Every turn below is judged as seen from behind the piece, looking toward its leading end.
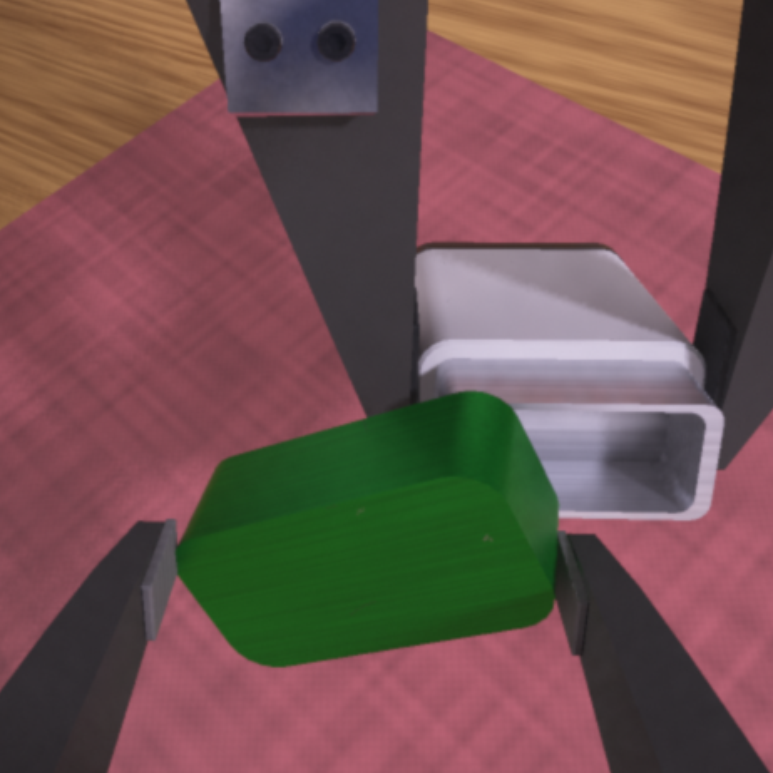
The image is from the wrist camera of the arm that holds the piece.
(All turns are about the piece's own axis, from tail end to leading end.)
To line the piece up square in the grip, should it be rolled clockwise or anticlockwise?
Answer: clockwise
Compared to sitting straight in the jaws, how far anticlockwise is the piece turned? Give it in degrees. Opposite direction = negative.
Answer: 28
